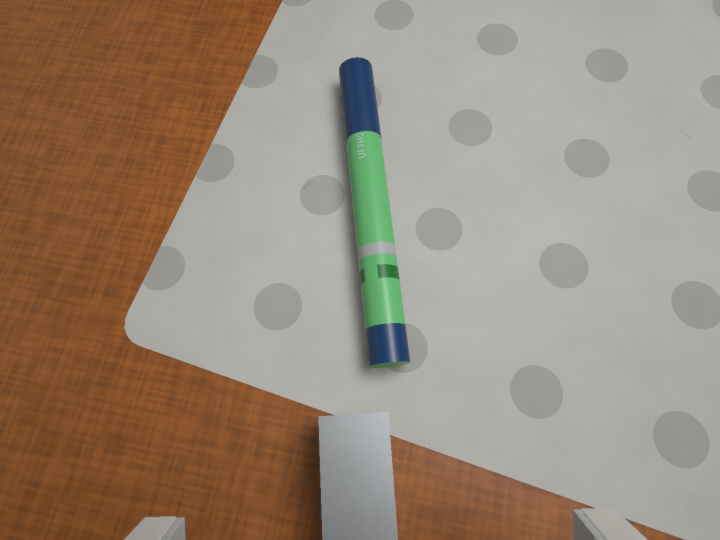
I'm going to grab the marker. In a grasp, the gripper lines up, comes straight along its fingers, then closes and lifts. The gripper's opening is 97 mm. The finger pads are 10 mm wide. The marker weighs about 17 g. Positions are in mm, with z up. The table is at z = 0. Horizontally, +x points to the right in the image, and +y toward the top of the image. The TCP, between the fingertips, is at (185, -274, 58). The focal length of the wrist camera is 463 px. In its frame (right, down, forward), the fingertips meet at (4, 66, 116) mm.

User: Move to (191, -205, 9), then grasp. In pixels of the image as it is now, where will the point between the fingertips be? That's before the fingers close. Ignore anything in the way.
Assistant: (388, 307)

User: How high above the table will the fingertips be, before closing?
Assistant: 9 mm

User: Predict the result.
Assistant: It's held firmly, and lifts cleanly.
